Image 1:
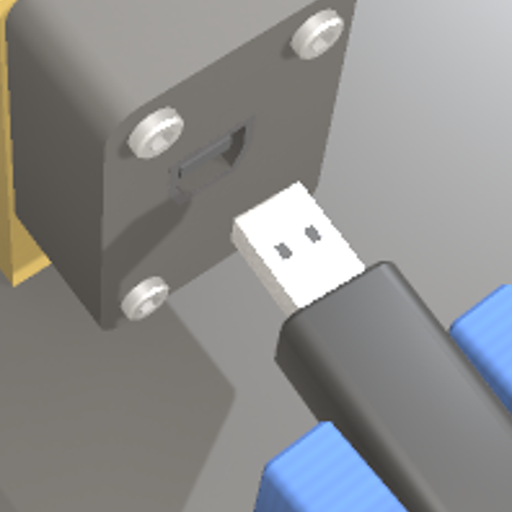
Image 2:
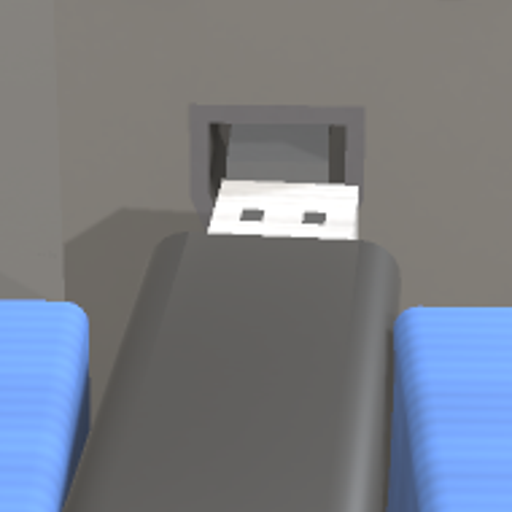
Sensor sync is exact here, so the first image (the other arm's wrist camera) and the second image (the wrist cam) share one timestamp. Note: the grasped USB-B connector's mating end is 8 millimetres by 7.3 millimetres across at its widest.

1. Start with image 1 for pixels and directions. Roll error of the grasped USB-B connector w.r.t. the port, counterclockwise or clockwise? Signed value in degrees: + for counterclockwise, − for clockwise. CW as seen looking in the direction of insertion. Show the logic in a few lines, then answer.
Across its leading end, its midline runs from (230, 234) to (294, 197)
Matched to the port, that would run from (229, 234) to (294, 197)
So it's rolled about 1° clockwise
Answer: -1

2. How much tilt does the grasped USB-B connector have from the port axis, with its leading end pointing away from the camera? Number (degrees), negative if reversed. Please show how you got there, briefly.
If it were straight, the grasped USB-B connector would be seen about 71° from end-on
It's seen about 70° from end-on
Its rear end leans 71 - 70 = 1° closer to the camera, so its leading end points farther from the camera
Answer: 1

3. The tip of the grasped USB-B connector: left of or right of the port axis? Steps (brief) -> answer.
Leading end at (262, 216), port at (210, 163)
Gap along the axis ≈ 7.6 mm
Pushed straight in, it lands at (217, 162)
Its miss has a component of 6.4 px right
Scale that way ≈ 9.71 px/mm
Offset = 6.4 / 9.71 = 0.7 mm
Answer: Right

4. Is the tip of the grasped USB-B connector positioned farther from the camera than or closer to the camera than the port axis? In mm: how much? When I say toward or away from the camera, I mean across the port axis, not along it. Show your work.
Image 1: leading end at (262, 216), port at (210, 163)
Image 2: leading end at (289, 238), port at (276, 183)
Let g be the gap along the axis, d the offset away from image 1's camera, and s the offset to the right in image 1
s ≈ 0.7 mm
In image 1 it looks 7.4 mm out along the axis: 0.93 g + 0.36 d = 7.4
In image 2 it looks 3.2 mm out along the axis: 0.35 g + 0.85 d - 0.39 s = 3.2
Solving: g = 7.6 mm, d = 1.0 mm
Answer: Farther, 1.0 mm
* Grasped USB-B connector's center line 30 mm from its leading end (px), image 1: (440, 455)
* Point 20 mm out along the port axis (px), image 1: (331, 310)
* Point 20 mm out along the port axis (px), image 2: (266, 312)
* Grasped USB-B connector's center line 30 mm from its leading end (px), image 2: (242, 474)
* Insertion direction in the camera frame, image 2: [0.05, -0.45, 0.89]
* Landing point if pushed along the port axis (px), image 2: (292, 193)

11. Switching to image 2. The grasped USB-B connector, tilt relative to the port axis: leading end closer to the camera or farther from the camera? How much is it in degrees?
0°
